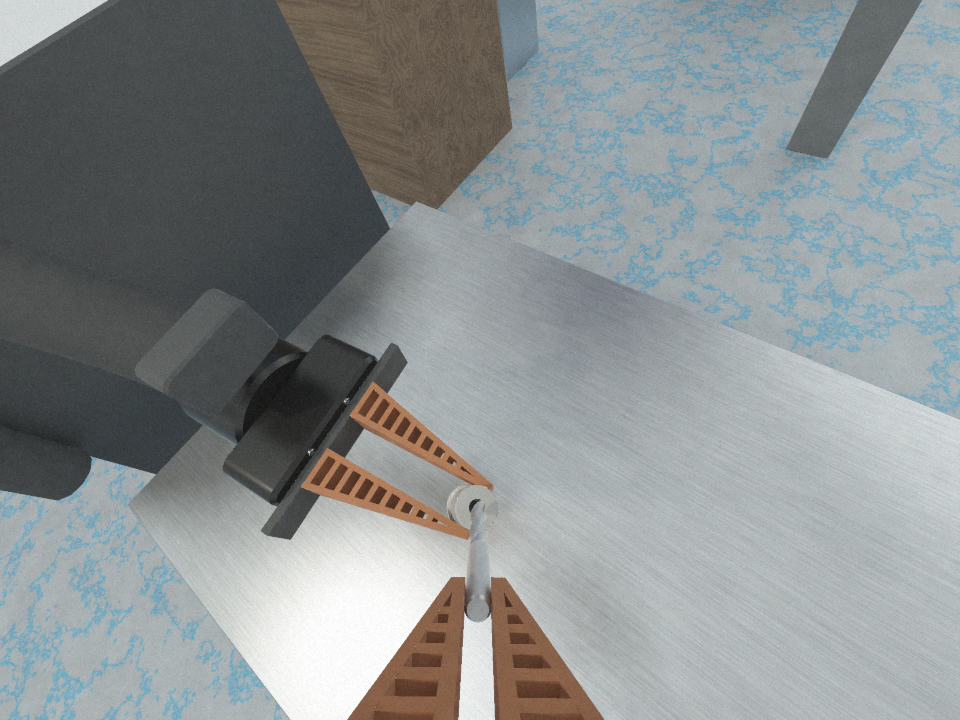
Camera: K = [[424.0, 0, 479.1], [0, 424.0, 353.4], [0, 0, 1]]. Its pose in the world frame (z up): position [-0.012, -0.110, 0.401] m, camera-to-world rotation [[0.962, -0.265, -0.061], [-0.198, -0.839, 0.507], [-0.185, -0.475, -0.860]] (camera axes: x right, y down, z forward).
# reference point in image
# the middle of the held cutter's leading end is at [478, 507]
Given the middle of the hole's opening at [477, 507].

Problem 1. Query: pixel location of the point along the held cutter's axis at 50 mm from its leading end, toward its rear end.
[478, 551]
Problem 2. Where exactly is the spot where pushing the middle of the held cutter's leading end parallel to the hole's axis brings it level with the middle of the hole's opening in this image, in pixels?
[477, 507]
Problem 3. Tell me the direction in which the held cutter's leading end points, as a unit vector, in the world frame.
[-0.07, 0.48, -0.88]
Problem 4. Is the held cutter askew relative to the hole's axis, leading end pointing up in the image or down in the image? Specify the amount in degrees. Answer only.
Up, 17.3°
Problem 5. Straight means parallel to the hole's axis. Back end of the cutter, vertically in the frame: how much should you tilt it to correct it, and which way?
17.3°, up
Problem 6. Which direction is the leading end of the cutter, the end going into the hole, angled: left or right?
right
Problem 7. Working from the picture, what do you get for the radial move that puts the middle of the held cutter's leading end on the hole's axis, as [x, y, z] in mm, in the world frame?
[0.0, 0.0, 0.0]
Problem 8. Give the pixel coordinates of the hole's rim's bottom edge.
[477, 516]
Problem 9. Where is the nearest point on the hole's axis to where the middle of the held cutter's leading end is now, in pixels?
[478, 507]
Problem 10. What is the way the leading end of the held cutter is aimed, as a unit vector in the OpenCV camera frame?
[0.00, 0.04, 1.00]
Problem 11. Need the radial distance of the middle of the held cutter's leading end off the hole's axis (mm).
0.0 mm
